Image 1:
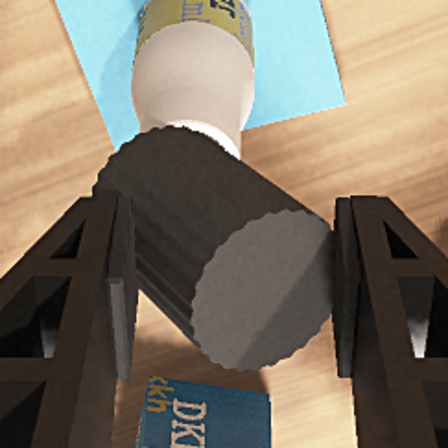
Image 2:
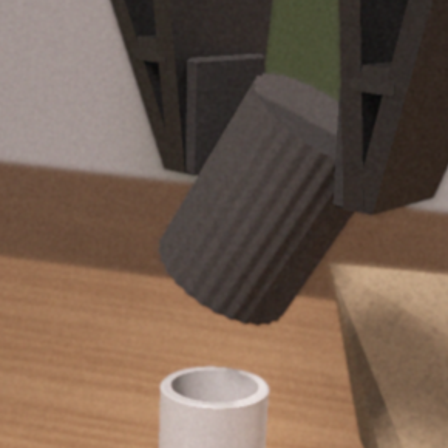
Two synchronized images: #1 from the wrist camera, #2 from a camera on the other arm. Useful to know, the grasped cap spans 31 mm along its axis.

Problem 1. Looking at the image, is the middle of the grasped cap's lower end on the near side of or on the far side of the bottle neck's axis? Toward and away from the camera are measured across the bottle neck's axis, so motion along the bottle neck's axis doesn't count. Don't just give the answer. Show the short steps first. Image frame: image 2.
Image 2: leading end at [223, 275], bottle neck at [214, 385]
Image 1: leading end at [160, 199], bottle neck at [187, 167]
Let g be the gap along the axis, d the offset away from image 2's camera, and s the offset to the right in image 2
s ≈ 0.6 mm
In image 2 it looks 17.5 mm out along the axis: 0.93 g + 0.37 d = 17.5
In image 1 it looks 4.8 mm out along the axis: 0.52 g - 0.59 d - 0.61 s = 4.8
Solving: g = 16.5 mm, d = 5.8 mm
Final answer: far side
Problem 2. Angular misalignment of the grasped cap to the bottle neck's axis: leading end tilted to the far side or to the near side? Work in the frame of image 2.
far side
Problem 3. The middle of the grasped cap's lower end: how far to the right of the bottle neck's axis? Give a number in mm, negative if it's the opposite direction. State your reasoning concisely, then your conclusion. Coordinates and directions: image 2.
Leading end at [223, 275], bottle neck at [214, 385]
Gap along the axis ≈ 16.5 mm
Pushed straight on, it lands at [219, 372]
Its miss has a component of 3.9 px right
Scale that way ≈ 6.24 px/mm
Offset = 3.9 / 6.24 = 0.6 mm
Final answer: 0.6
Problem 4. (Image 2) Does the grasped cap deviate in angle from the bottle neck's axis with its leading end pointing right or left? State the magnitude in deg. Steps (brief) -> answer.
Leading end at [223, 275]
30 mm back along its center line: [320, 124]
If it were straight, that would be at [231, 84]
The difference has a component of 89.1 px right
At about 6.74 px/mm, that's 89.1 / 6.74 = 13.2 mm
Its back end leans asin(13.2 / 30) = 26° that way, so its leading end points left
Final answer: left, 26°
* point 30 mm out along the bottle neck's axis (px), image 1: [180, 280]
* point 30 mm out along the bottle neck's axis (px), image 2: [222, 199]
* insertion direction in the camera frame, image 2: [-0.07, 0.95, 0.29]
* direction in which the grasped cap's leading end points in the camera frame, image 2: [-0.52, 0.72, 0.46]
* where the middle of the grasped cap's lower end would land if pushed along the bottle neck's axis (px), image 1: [165, 142]
